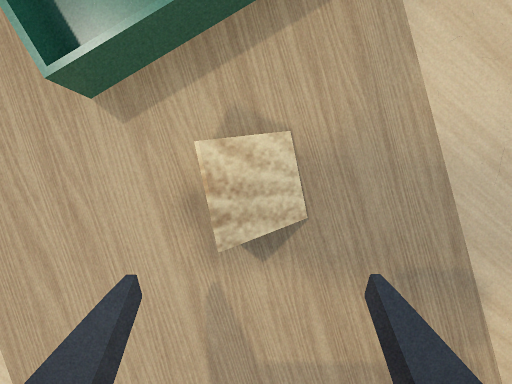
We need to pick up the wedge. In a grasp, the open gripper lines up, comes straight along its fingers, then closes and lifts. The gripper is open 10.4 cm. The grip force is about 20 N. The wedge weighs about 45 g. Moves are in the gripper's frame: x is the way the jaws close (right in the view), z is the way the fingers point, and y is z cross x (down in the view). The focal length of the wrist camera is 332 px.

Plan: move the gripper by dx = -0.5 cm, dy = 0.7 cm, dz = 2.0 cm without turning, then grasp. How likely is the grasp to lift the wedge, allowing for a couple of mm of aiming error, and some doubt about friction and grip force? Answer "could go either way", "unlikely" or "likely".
unlikely

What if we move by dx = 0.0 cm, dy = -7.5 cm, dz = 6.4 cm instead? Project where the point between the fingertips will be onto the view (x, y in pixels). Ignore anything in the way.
[253, 78]

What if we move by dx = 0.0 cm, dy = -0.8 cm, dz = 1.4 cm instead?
[253, 249]
